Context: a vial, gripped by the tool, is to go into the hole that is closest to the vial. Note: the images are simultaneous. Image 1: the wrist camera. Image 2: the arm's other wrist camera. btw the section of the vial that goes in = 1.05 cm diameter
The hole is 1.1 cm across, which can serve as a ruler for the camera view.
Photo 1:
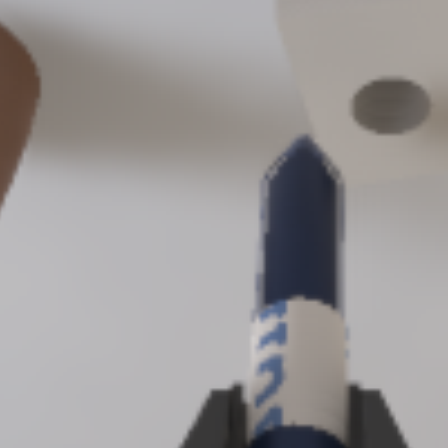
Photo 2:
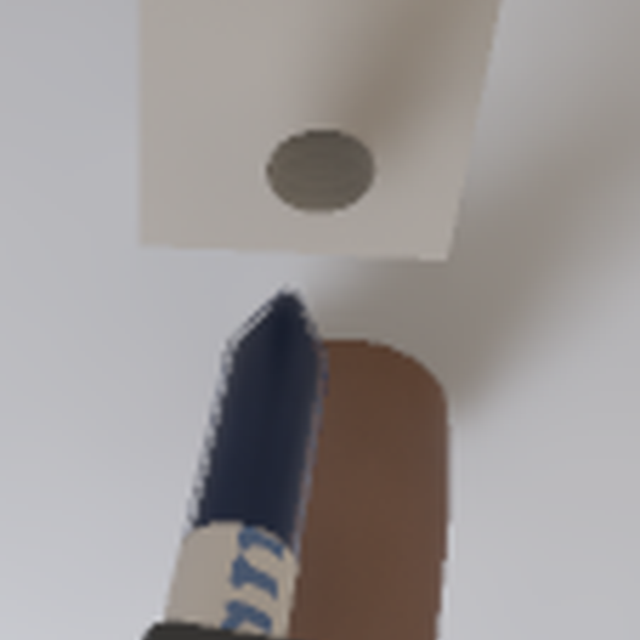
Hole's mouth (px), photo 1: [391, 107]
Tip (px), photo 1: [304, 142]
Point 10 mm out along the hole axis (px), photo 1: [393, 160]
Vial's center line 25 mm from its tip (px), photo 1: [301, 270]
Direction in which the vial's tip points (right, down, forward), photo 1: [0.00, -0.63, 0.78]
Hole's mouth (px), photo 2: [321, 172]
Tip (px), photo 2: [289, 296]
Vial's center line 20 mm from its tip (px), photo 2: [261, 437]
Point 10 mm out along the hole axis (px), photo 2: [323, 239]
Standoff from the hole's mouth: 6.3 mm
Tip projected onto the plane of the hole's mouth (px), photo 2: [288, 254]
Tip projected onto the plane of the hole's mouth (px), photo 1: [304, 109]

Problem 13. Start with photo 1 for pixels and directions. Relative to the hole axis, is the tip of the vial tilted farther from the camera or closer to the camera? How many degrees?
9° farther

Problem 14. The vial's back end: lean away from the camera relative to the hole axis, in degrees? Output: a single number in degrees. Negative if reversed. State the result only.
-9

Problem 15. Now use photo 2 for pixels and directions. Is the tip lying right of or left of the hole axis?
Left
